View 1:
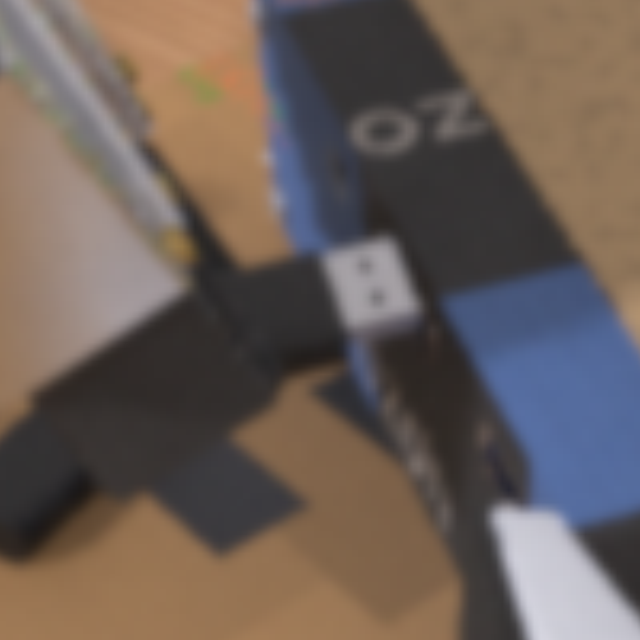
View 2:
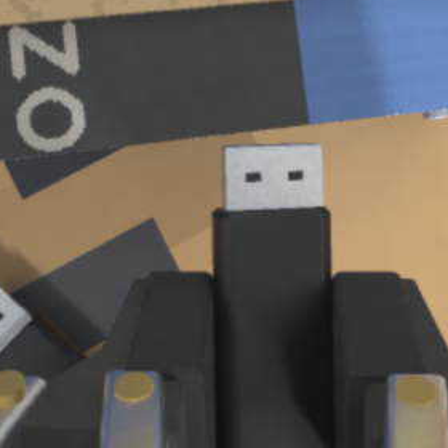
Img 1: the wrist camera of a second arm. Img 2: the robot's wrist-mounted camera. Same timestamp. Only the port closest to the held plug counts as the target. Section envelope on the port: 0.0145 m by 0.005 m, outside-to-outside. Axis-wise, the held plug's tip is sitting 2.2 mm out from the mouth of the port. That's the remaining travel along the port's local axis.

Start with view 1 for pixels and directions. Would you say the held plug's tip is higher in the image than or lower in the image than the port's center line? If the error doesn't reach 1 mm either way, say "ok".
higher

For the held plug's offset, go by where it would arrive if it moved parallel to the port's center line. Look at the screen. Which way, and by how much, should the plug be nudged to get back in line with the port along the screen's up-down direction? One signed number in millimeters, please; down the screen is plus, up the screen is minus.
+3.8 mm

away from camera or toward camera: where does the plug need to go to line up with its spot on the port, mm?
away from camera, 9.5 mm

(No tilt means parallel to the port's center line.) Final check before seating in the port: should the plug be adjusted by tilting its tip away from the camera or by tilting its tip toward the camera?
It should be adjusted by tilting its tip 7° away from the camera.

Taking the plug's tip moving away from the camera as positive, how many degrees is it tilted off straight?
-7°

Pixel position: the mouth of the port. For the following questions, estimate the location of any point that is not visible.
(415, 317)

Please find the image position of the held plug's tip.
(407, 287)

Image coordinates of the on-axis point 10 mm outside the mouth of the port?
(339, 336)

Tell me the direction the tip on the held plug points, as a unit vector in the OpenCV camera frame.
[0.97, -0.24, 0.02]

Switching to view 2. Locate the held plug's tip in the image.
(269, 144)

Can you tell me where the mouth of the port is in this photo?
(222, 134)

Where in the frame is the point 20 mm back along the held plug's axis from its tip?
(272, 286)

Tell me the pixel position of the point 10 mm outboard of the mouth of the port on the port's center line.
(230, 200)

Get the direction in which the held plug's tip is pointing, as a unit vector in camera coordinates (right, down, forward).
[-0.02, -1.00, 0.04]

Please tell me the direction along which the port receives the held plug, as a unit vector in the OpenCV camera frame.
[-0.12, -0.99, 0.10]

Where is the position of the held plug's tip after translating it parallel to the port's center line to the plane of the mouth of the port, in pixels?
(267, 129)

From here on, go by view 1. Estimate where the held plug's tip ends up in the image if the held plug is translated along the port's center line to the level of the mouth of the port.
(425, 282)
